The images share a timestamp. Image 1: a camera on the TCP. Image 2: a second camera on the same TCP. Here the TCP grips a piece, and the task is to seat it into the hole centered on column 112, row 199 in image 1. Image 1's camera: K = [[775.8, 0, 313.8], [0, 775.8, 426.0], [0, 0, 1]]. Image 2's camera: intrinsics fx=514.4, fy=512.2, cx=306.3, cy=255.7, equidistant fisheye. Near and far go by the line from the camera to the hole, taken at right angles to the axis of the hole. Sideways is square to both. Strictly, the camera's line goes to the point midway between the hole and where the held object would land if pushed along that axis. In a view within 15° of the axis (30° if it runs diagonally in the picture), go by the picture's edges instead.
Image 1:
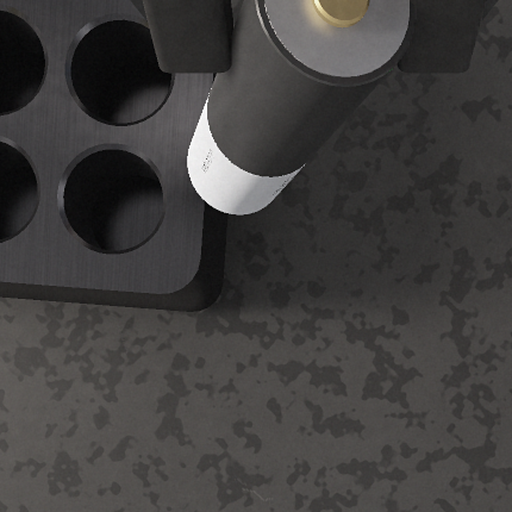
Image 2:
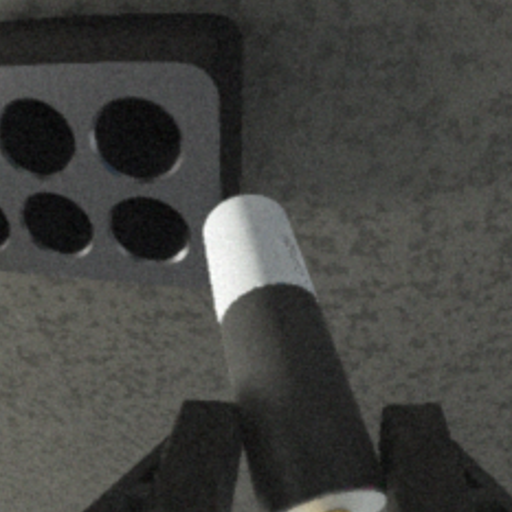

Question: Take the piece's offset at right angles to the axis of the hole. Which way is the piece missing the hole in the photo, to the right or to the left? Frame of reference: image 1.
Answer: It's missing it to the right.
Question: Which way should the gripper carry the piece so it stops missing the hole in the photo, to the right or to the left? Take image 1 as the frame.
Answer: It should carry it to the left.
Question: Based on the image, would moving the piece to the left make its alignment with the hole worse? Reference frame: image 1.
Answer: No
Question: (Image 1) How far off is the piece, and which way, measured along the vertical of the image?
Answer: 5.0 mm toward the top
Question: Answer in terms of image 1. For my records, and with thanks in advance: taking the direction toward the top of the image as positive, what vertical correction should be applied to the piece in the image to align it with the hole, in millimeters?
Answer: -5.0 mm
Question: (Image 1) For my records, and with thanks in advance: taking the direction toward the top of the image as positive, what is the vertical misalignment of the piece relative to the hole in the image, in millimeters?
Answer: +5.0 mm
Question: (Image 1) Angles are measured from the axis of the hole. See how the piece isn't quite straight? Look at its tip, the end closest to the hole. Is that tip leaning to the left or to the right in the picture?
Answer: Left
